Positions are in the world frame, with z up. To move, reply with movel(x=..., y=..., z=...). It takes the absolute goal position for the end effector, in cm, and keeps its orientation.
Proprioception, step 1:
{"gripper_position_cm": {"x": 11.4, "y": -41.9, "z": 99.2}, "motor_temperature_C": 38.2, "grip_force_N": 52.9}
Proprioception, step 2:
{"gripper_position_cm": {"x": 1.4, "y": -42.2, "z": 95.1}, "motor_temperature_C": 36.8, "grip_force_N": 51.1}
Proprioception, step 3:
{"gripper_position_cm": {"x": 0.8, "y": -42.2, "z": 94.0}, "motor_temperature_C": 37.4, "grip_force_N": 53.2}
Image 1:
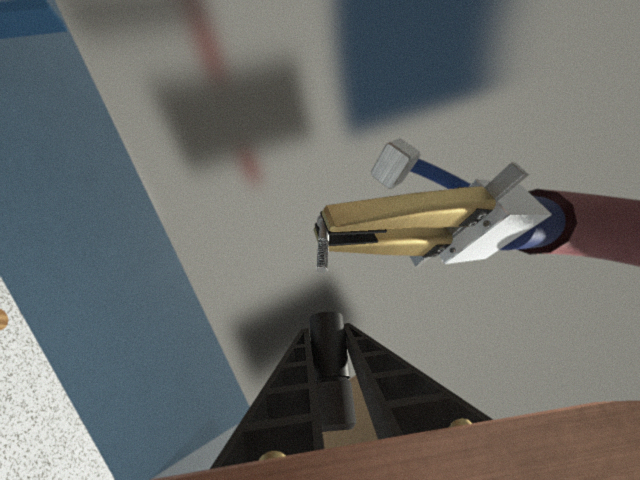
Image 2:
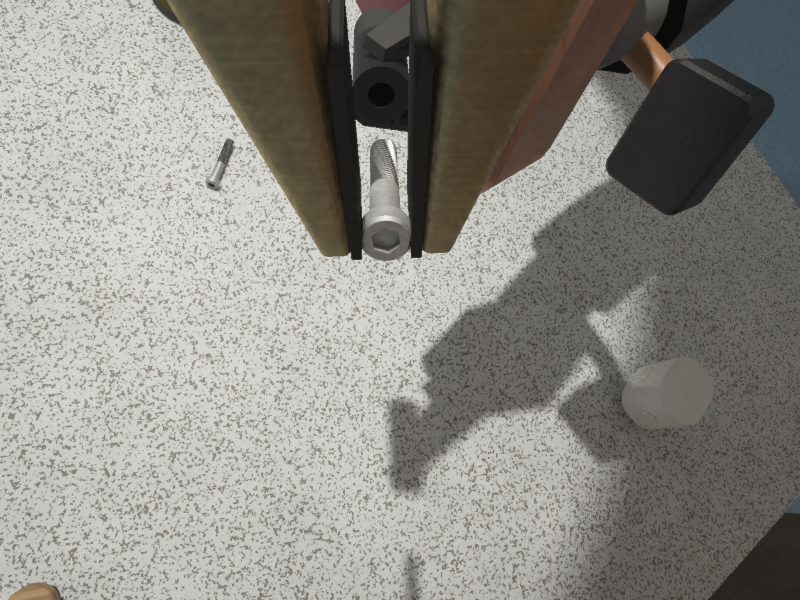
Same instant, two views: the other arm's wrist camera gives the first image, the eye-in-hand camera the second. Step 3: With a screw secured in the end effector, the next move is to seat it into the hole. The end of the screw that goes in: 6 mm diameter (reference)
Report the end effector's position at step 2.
{"x": 1.4, "y": -42.2, "z": 95.1}
